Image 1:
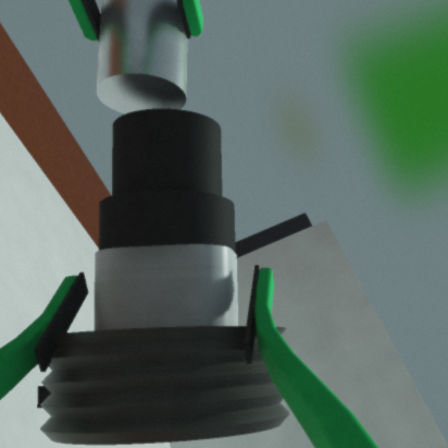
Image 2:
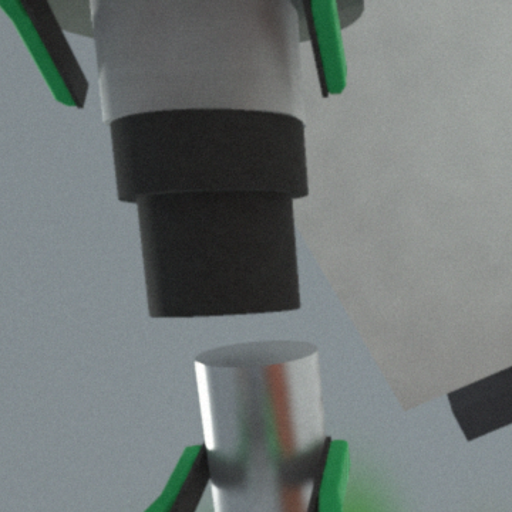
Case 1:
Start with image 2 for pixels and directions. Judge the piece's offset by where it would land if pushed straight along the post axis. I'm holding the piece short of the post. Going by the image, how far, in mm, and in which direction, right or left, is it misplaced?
4.6 mm, left
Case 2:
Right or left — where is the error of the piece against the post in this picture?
Left
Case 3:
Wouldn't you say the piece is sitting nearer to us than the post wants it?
No
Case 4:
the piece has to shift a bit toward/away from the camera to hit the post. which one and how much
toward, 5.3 mm
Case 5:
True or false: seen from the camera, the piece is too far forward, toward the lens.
False
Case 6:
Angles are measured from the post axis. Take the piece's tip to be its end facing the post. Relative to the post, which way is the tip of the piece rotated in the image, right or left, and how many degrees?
Left, 2 degrees
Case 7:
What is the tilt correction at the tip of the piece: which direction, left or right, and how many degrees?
Right, 2°
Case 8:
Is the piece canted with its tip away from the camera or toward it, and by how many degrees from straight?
Tip toward the camera, 7°
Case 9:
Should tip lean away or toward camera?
away
